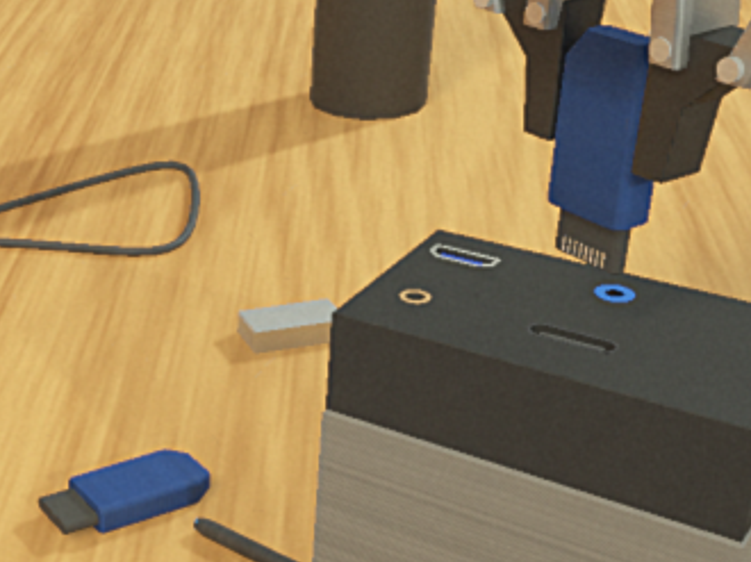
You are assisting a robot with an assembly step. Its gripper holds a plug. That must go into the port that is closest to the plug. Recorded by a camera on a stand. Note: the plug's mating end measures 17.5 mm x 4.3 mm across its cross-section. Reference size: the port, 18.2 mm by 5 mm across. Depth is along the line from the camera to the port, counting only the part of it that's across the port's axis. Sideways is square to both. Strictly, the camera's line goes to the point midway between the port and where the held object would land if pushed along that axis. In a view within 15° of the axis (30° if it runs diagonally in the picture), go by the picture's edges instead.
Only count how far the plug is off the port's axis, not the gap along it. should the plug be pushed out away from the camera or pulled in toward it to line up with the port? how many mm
pulled in toward the camera, 2 mm

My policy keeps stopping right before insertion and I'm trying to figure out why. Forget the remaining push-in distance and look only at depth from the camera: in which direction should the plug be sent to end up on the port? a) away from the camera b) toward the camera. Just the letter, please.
b

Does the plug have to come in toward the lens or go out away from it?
in

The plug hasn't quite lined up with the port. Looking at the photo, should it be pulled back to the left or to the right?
It should be pulled back to the left.

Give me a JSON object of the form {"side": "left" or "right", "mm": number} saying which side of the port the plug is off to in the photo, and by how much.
{"side": "right", "mm": 1}

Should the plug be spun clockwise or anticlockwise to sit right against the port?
anticlockwise

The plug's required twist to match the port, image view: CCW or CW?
CCW
